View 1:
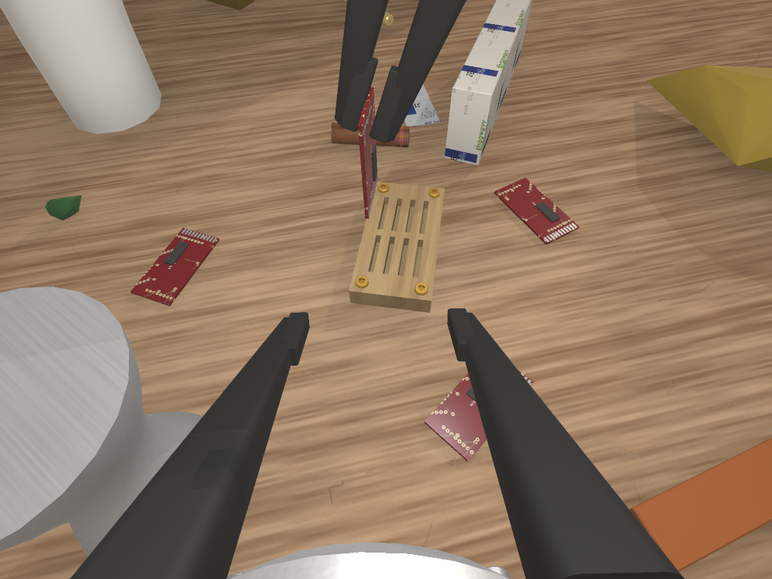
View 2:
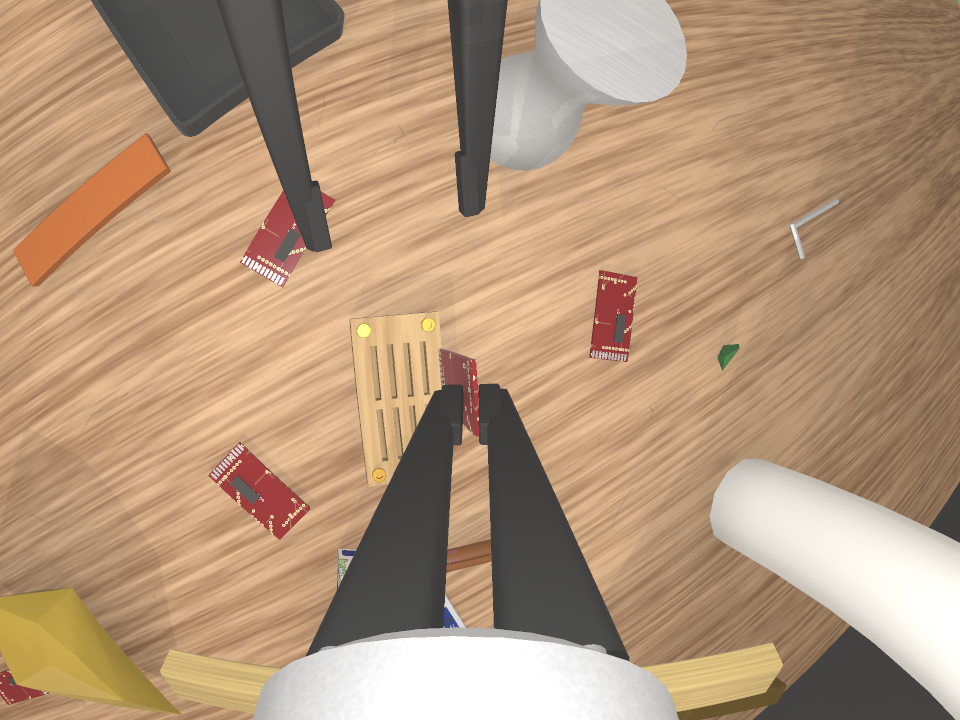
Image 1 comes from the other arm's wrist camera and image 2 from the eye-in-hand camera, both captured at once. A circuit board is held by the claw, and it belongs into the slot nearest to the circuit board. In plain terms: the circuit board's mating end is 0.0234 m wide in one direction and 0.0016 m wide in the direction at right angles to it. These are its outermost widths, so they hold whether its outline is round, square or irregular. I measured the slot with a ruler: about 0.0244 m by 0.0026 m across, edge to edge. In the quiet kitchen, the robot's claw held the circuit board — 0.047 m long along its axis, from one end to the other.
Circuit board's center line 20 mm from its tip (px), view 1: (369, 163)
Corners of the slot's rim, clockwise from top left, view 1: (376, 234), (381, 235), (373, 272), (368, 271)
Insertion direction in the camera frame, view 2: [-0.29, -0.09, 0.95]
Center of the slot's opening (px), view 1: (374, 252)
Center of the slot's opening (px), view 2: (424, 368)
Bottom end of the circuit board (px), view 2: (442, 378)
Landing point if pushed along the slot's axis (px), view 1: (374, 252)
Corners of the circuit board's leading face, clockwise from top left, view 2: (438, 348), (442, 348), (447, 408), (443, 408)
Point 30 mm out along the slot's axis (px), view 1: (372, 211)
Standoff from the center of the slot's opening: 37.2 mm
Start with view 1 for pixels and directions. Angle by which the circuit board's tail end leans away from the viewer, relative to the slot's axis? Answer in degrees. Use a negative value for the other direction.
0
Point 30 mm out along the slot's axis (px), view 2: (438, 376)
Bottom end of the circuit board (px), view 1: (371, 199)
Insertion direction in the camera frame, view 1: [0.02, 0.57, 0.82]
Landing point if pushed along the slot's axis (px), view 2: (424, 368)
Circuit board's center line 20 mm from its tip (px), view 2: (455, 386)
